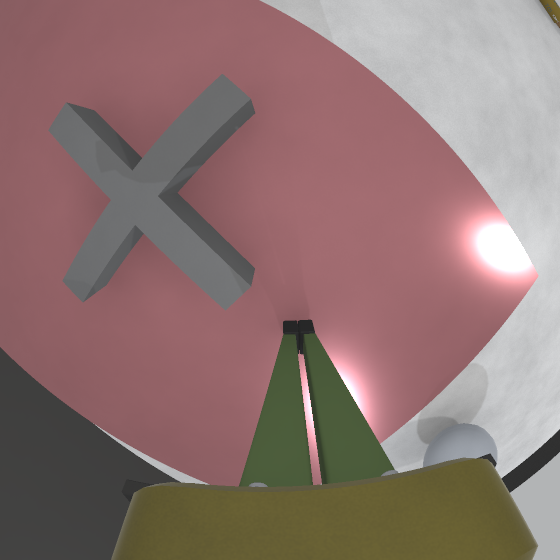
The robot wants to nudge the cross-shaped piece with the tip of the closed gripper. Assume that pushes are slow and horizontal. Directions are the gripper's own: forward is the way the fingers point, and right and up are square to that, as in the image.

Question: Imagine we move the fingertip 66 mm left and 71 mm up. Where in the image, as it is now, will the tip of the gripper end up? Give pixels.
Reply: (172, 215)

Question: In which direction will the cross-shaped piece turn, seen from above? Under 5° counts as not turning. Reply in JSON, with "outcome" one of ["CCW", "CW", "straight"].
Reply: {"outcome": "straight"}
